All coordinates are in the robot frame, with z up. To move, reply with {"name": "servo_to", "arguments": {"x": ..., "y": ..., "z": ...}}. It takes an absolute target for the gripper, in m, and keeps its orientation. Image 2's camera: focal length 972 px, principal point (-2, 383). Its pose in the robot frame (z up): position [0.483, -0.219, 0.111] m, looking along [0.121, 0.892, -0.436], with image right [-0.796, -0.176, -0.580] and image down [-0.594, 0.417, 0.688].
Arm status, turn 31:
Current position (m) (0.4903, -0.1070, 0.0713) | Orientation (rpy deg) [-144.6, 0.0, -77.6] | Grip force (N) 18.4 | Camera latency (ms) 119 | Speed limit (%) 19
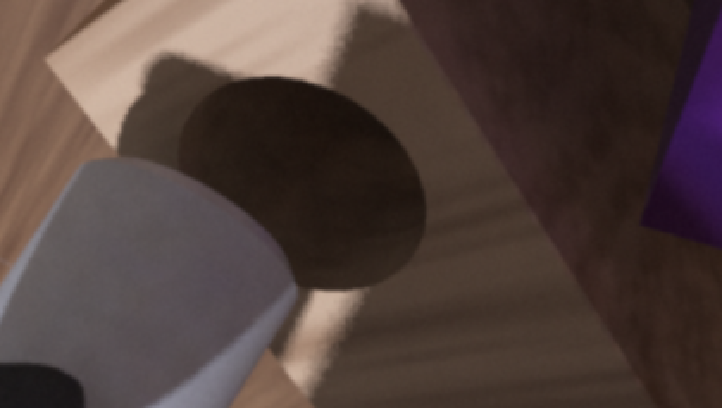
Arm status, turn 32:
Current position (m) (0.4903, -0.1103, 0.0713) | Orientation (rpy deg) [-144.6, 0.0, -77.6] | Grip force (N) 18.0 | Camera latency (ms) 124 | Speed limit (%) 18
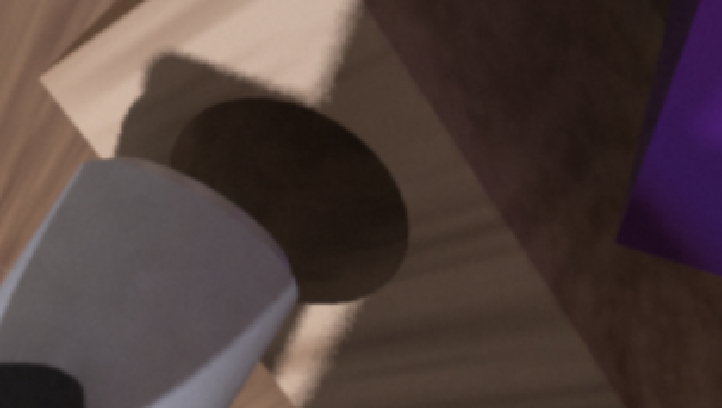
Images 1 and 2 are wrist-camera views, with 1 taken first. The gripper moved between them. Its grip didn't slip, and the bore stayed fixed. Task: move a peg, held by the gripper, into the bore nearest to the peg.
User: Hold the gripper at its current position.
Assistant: {"name": "servo_to", "arguments": {"x": 0.4903, "y": -0.1103, "z": 0.0713}}

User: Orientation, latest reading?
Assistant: [-144.6, 0.0, -77.6]

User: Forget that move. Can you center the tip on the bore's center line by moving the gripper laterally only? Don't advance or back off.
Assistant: {"name": "servo_to", "arguments": {"x": 0.4831, "y": -0.1119, "z": 0.0713}}

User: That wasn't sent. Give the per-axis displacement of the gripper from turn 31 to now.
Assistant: (0.0000, -0.0033, 0.0000)
